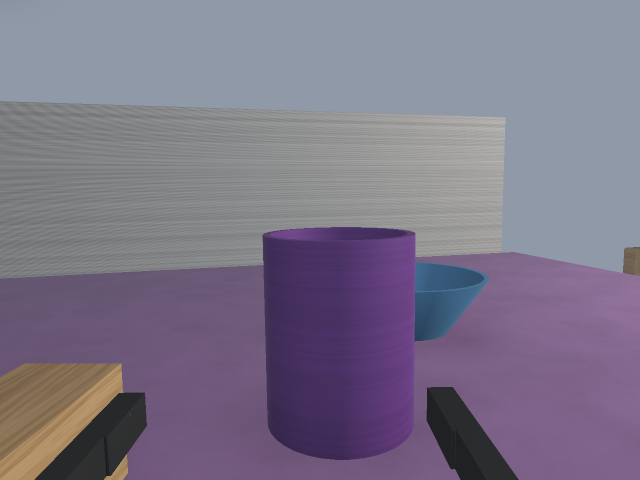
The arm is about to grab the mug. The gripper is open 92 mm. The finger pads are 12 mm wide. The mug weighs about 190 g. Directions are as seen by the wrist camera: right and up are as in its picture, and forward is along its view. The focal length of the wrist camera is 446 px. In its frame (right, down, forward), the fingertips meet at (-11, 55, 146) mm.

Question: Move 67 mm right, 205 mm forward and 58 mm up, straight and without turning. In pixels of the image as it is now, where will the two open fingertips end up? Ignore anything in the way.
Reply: (332, 236) and (448, 234)

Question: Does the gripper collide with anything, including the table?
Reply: Yes.

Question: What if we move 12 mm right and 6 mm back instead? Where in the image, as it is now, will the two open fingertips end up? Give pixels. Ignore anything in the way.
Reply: (178, 416) and (470, 410)

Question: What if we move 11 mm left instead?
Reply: (113, 409) and (393, 403)
